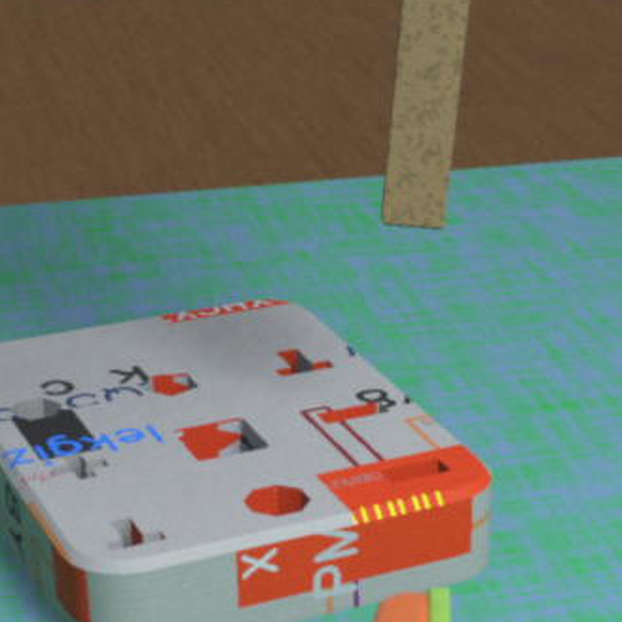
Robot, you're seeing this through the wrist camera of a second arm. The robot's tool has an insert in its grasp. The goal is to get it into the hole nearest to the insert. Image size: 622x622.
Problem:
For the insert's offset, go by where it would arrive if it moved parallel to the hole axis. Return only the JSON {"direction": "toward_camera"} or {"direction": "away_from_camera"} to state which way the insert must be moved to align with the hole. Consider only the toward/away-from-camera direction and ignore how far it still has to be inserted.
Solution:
{"direction": "toward_camera"}

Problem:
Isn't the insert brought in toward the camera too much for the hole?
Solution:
No

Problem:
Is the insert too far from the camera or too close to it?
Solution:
Too far from the camera, by 7 mm.

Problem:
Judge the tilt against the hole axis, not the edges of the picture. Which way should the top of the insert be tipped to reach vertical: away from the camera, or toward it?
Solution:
toward

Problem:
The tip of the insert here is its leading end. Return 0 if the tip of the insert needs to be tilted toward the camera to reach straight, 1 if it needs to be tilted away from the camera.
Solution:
1

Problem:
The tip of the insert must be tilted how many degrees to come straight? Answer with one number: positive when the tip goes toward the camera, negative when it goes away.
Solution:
-3°

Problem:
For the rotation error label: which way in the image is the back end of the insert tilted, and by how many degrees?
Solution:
Right, 5°

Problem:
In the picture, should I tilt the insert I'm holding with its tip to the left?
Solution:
No

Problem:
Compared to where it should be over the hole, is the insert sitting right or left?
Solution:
left

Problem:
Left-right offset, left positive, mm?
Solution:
1 mm
